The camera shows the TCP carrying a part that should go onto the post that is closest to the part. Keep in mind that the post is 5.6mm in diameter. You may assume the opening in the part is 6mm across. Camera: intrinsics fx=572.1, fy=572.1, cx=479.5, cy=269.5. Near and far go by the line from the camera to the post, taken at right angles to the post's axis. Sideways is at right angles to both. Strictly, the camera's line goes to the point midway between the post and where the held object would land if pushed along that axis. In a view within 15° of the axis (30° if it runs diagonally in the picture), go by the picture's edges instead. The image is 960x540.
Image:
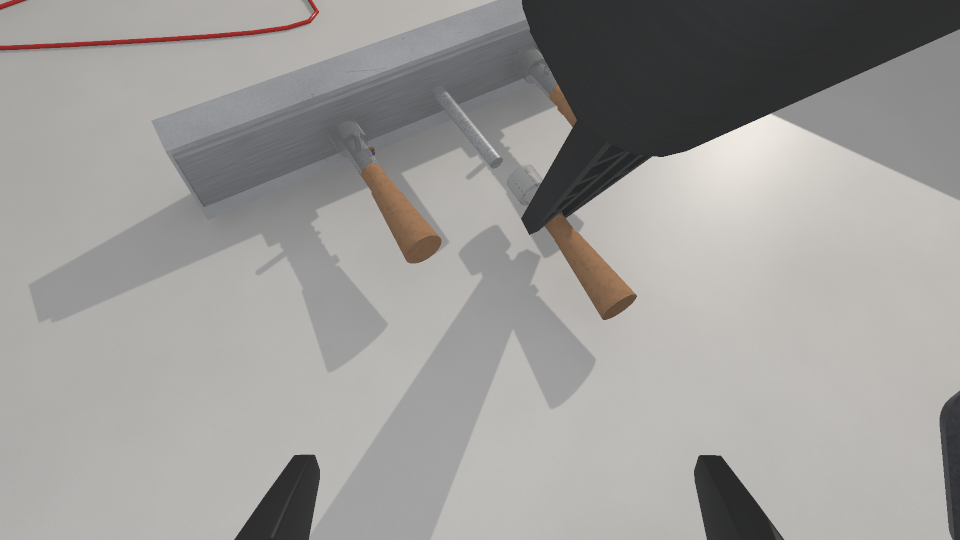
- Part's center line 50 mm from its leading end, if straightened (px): (599, 271)
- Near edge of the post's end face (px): (494, 159)
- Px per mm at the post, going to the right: 2.7
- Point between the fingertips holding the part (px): (543, 218)

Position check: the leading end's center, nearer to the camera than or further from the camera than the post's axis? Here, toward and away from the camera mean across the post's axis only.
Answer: Further

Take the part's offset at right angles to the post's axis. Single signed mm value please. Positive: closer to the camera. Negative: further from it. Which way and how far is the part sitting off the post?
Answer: -8.4
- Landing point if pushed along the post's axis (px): (511, 165)
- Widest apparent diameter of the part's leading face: 32 px
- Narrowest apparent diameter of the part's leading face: 16 px
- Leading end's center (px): (519, 175)
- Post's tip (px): (496, 162)
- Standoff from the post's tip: 6.1 mm
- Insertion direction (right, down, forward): [-0.53, -0.74, 0.41]
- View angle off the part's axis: 59.2°

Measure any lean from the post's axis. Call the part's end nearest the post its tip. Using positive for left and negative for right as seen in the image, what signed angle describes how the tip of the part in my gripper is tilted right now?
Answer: -2.2°

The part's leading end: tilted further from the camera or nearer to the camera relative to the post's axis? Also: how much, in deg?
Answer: Further, 1.3°

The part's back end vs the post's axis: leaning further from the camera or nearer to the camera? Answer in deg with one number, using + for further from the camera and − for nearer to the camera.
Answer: -1.3
